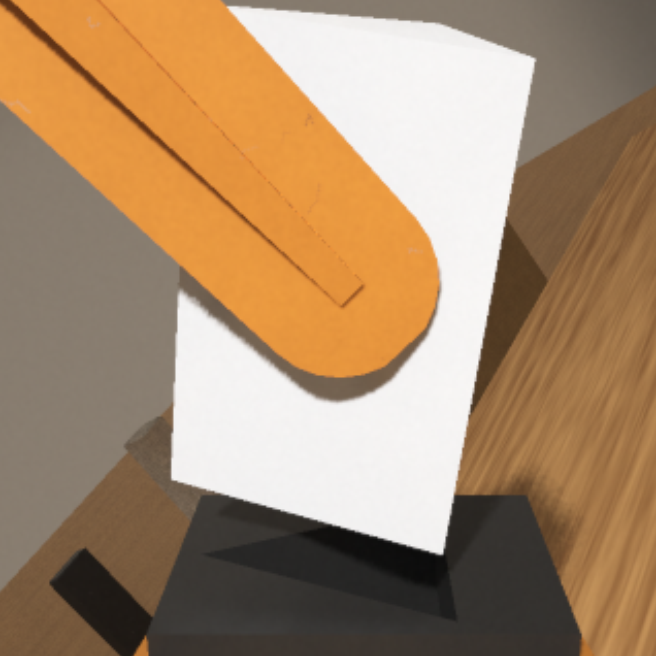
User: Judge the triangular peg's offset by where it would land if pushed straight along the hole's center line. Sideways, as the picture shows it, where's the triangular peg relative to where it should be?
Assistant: Too far left

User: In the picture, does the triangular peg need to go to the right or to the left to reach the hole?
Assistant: It needs to go to the right.

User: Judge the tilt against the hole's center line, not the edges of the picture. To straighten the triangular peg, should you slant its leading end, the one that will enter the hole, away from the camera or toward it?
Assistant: toward

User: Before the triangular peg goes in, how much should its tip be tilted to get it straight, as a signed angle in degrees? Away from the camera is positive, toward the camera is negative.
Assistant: -6°

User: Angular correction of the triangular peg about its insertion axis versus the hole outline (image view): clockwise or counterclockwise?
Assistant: clockwise

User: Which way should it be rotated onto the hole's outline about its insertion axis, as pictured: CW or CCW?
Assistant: CW

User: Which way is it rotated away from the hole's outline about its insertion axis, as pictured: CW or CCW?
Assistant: CCW

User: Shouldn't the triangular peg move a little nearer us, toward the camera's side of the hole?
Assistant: Yes

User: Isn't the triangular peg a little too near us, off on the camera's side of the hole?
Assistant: No

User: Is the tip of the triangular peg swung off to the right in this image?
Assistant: No.

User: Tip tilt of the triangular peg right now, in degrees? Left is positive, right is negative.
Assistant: +7°

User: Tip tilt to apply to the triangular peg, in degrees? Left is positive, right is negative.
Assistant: -7°
